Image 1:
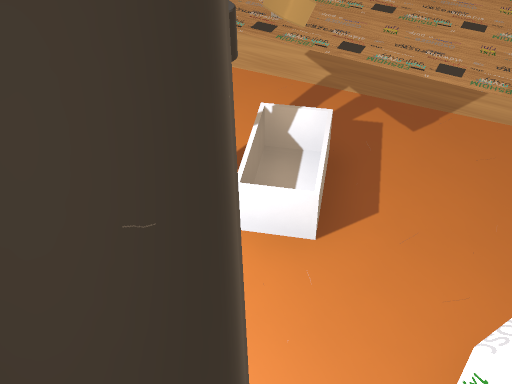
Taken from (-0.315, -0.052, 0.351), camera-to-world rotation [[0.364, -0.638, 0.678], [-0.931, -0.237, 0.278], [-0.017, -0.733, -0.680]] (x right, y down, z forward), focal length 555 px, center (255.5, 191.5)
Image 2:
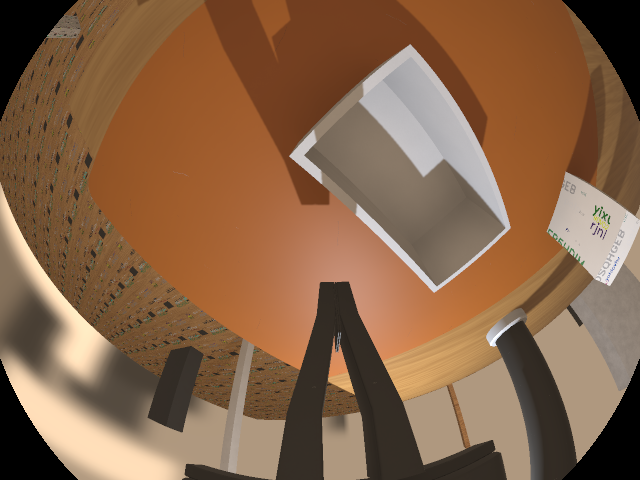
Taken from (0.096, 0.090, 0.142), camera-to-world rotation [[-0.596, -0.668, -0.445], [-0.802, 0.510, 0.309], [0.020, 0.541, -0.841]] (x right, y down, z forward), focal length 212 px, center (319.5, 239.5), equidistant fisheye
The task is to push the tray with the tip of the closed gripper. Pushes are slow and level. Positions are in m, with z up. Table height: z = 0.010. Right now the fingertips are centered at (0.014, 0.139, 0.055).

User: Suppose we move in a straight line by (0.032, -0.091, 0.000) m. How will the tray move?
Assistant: It slides along with almost no turn.
